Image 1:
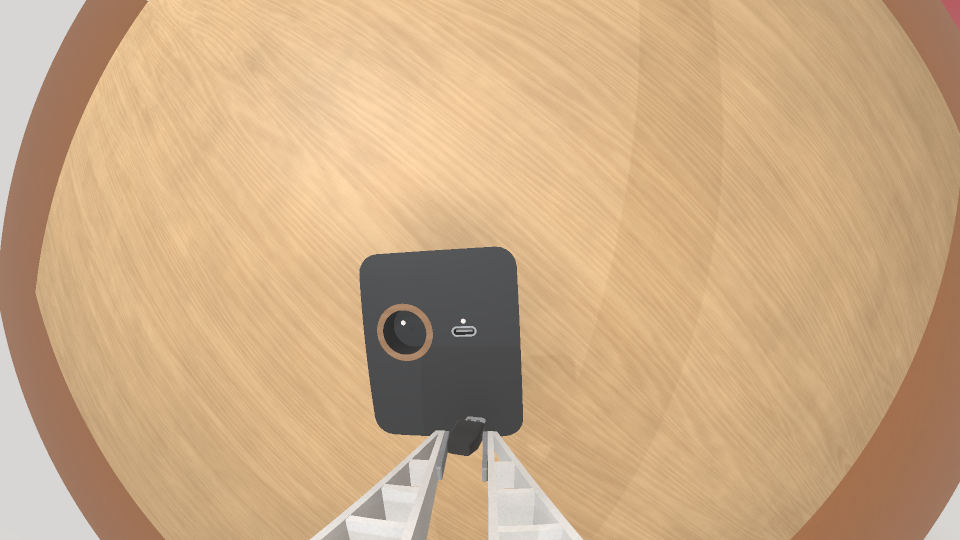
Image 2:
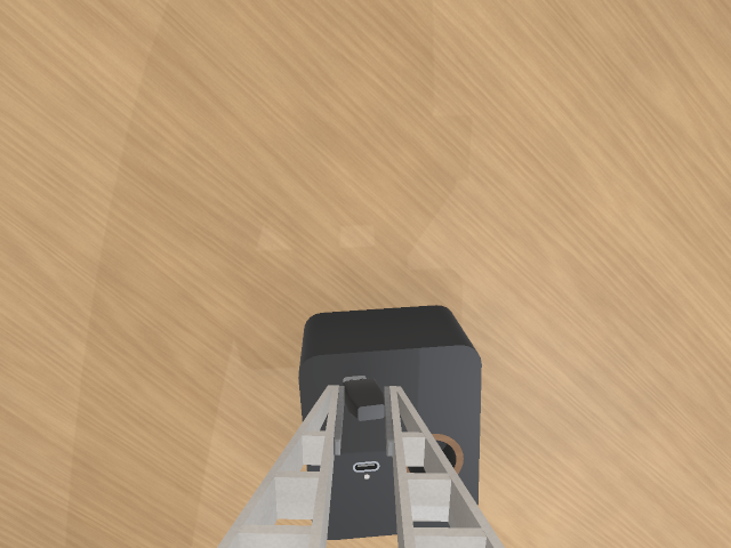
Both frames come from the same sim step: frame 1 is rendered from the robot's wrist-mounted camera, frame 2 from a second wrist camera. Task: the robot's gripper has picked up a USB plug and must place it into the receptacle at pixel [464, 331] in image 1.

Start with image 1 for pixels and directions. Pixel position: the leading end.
(476, 419)

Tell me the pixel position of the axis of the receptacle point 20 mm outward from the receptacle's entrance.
(456, 342)

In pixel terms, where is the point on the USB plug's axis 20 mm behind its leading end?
(461, 444)

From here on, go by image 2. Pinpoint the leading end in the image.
(354, 379)

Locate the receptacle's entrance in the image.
(366, 466)

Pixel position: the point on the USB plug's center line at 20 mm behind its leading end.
(368, 406)

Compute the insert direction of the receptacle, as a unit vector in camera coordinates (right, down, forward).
[-0.07, -0.28, 0.96]

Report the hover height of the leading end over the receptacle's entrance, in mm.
2 mm

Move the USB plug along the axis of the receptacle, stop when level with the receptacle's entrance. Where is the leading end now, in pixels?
(354, 376)

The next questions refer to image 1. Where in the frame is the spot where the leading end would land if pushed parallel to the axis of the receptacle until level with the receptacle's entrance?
(476, 417)

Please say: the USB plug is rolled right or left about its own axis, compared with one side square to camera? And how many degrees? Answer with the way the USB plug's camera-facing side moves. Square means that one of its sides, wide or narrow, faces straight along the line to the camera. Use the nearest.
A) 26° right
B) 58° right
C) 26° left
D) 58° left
C

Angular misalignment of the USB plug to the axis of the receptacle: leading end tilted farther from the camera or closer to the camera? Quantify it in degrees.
Closer, 7°

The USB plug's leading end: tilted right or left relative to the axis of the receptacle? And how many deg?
Right, 8°

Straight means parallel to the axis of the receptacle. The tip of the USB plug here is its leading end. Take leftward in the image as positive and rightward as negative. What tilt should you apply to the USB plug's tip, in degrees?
8°

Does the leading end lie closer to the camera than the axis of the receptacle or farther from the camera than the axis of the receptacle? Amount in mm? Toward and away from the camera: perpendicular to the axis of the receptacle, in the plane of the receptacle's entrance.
Farther, 34 mm

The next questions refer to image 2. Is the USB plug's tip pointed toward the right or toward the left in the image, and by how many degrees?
Toward the left, 10°
